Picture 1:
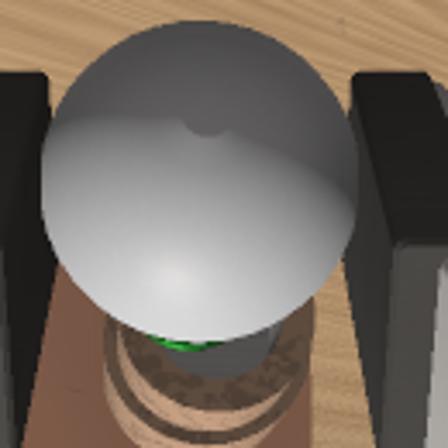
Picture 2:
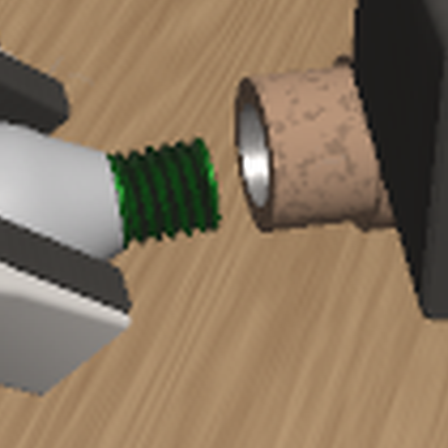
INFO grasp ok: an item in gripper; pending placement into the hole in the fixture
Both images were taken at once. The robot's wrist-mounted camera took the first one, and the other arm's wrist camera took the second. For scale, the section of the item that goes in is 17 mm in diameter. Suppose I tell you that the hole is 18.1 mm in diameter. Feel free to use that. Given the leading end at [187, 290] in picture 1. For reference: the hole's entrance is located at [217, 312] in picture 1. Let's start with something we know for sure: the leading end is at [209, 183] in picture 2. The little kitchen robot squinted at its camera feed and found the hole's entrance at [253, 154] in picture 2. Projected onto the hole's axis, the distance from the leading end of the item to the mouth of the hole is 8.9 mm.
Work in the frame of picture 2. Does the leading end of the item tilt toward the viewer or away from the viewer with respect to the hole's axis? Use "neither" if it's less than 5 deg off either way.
neither
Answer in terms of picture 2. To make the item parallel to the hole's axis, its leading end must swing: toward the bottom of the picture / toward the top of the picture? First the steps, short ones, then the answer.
Leading end at [209, 183]
30 mm back along its center line: [38, 216]
If it were straight, that would be at [37, 204]
The difference has a component of 11.9 px toward the bottom of the picture
At about 6.01 px/mm, that's 11.9 / 6.01 = 2.0 mm
Its tail end leans asin(2.0 / 30) = 4° that way, so its leading end points toward the top of the picture
Answer: down
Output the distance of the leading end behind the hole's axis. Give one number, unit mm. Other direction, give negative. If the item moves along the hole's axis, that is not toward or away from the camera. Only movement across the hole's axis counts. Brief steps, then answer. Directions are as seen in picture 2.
Picture 2: leading end at [209, 183], hole at [253, 154]
Picture 1: leading end at [187, 290], hole at [217, 312]
Let g be the gap along the axis, d the offset away from picture 2's camera, and s the offset downward in picture 2
s ≈ 4.0 mm
In picture 2 it looks 8.2 mm out along the axis: 0.97 g + 0.23 d = 8.2
In picture 1 it looks 1.4 mm out along the axis: 0.23 g + 0.91 d + 0.33 s = 1.4
Solving: g = 9.0 mm, d = -2.2 mm
Answer: -2.2
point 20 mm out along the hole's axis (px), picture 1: [229, 276]
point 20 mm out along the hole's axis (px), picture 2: [141, 167]
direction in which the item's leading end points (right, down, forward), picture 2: [0.98, -0.17, 0.12]
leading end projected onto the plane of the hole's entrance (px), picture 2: [259, 177]
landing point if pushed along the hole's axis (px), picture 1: [184, 306]
